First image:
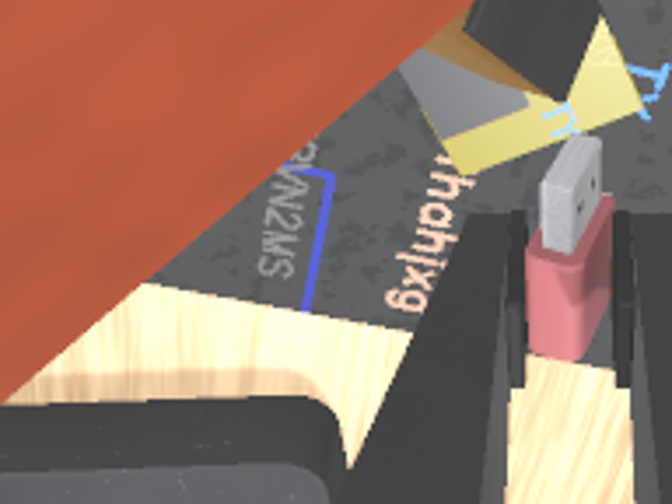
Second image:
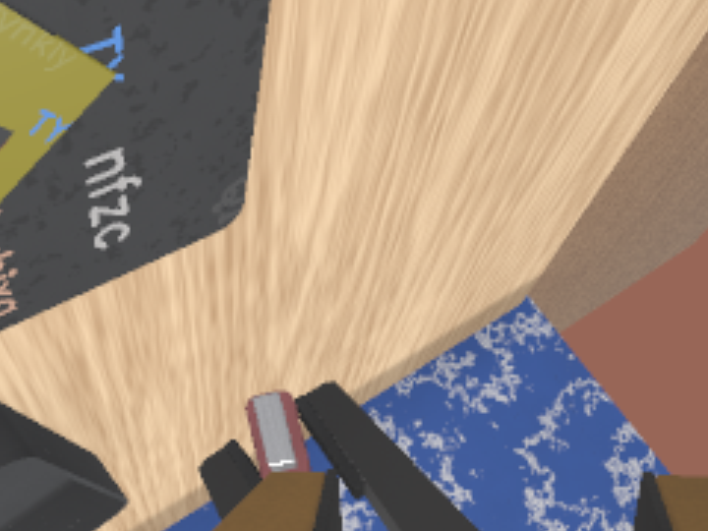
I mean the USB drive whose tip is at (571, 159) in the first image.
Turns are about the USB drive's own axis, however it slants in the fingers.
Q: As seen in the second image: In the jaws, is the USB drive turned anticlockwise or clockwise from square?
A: clockwise

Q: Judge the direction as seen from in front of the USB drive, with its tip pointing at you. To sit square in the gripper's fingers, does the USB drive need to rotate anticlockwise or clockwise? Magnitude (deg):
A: anticlockwise, 20°

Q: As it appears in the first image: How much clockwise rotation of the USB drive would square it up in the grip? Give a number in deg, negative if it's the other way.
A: -20

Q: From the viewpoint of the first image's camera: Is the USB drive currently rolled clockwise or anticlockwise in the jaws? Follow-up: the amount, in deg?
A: clockwise, 20°
